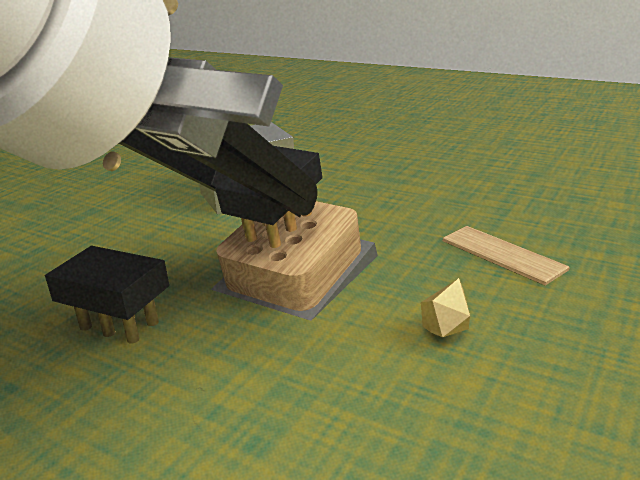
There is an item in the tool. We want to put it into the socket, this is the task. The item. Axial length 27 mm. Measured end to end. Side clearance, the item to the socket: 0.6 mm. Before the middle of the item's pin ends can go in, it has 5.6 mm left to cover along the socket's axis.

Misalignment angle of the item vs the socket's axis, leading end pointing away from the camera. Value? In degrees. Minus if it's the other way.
0

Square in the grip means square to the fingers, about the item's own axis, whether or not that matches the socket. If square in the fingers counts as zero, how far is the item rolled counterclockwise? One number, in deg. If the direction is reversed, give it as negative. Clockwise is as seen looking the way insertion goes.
0
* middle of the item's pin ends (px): (279, 225)
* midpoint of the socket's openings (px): (281, 236)
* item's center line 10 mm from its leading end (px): (275, 205)
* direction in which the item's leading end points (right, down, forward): [0.12, 0.81, 0.57]
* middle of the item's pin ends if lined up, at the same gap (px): (279, 225)
